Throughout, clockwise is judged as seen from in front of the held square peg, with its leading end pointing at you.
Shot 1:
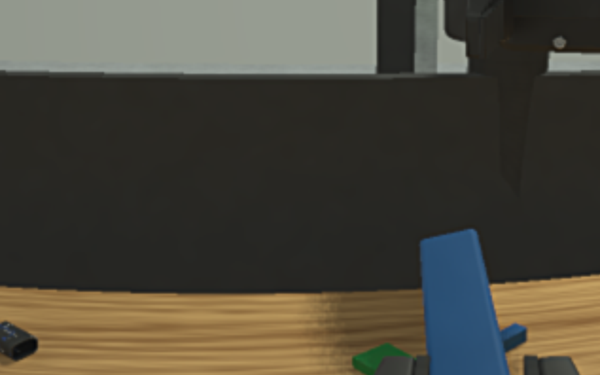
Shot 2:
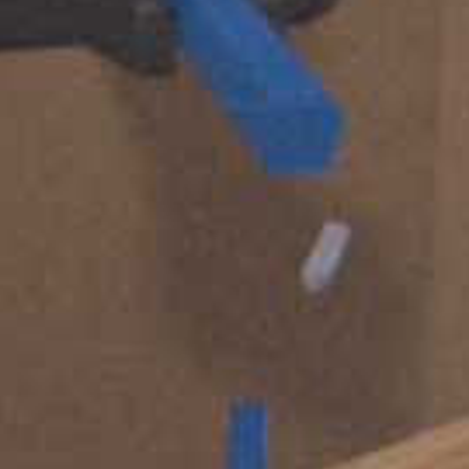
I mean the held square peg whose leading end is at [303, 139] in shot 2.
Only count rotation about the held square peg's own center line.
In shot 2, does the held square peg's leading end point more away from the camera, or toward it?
toward
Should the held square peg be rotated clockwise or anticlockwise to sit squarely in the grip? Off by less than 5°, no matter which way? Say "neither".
anticlockwise
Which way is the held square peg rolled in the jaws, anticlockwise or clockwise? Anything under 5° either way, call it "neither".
clockwise
